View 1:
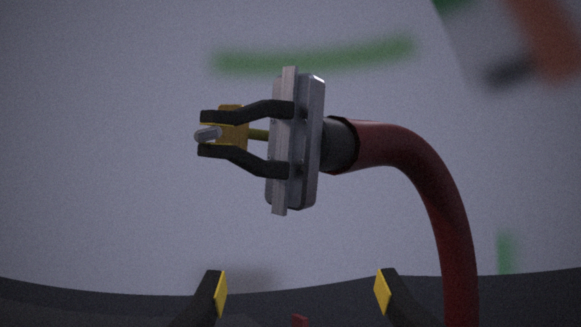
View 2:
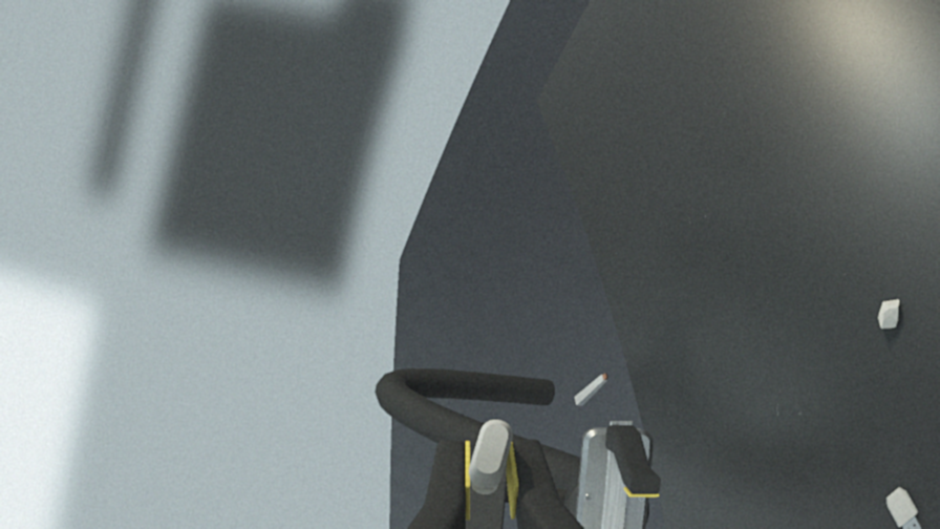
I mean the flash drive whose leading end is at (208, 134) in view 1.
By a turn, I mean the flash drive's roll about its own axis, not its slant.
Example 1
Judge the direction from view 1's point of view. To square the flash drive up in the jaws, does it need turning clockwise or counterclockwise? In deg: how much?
Clockwise, 17°
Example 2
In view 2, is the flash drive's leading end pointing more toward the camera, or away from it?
Away
